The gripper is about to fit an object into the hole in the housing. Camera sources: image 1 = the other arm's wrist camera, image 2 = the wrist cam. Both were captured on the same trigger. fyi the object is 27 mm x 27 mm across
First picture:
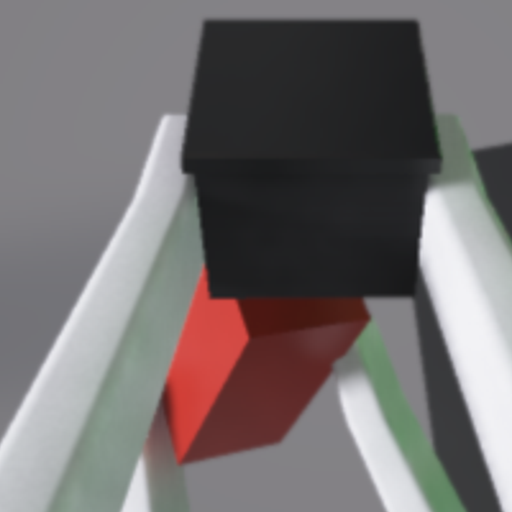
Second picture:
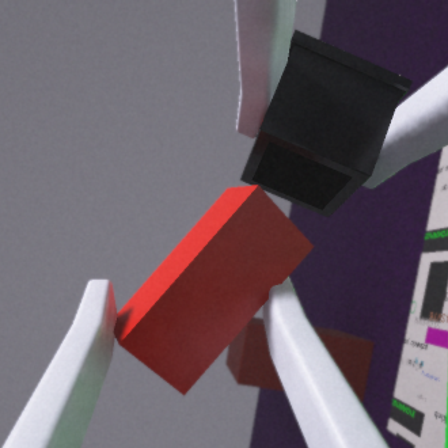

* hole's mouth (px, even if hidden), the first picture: (311, 228)
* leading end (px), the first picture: (290, 270)
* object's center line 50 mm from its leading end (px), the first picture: (228, 382)
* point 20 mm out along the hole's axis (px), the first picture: (312, 298)
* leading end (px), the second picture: (268, 215)
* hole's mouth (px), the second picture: (298, 178)
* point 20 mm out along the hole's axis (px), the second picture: (277, 232)
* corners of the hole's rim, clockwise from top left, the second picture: (269, 141), (353, 177), (322, 210), (251, 180)
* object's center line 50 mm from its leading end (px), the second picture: (169, 329)
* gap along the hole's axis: 14.6 mm
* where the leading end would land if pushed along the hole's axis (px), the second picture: (284, 177)
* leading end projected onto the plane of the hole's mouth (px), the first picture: (289, 218)
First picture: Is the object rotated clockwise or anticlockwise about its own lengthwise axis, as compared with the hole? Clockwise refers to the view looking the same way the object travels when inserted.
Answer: clockwise
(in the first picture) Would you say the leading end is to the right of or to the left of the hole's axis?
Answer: left
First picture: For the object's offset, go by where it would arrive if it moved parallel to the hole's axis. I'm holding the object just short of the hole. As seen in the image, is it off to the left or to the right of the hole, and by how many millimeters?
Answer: To the left, 4.2 mm
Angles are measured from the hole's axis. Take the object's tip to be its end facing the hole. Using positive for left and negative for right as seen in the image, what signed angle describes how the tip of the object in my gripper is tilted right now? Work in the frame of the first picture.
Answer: -19°
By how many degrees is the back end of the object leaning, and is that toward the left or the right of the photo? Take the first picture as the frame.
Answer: 19°, toward the left.
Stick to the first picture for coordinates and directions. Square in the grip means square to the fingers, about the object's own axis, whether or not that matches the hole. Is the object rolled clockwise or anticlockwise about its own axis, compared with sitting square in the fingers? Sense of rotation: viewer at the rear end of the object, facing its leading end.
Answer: clockwise
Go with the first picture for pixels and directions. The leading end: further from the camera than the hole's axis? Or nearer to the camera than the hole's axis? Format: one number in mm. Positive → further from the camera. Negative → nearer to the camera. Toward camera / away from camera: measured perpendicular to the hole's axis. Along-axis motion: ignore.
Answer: 2.9
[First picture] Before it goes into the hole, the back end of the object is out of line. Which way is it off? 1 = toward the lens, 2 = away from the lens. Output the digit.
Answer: 2
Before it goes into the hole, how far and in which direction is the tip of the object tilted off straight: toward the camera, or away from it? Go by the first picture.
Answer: 9° toward the camera
